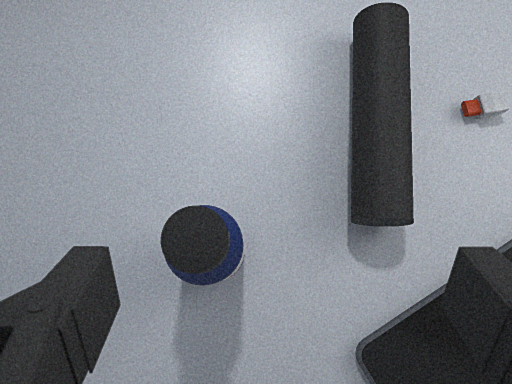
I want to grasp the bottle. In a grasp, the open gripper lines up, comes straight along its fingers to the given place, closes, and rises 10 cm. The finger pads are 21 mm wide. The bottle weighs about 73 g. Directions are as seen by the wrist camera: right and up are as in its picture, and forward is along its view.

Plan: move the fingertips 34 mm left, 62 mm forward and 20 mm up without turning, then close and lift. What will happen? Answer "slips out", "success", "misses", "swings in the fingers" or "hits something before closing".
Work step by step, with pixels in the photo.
Open fingertips: [90, 201] and [303, 201]
Their height above the table: 87 mm
Way in: clear.
The fingers overlap it by 24 mm from their tips.
Width at the pads: 27 mm
Once gripped, the pads press on it head-on.
Weight: about 73 g
Center of mass: [208, 247]
The pads can hold that.
Answer: success
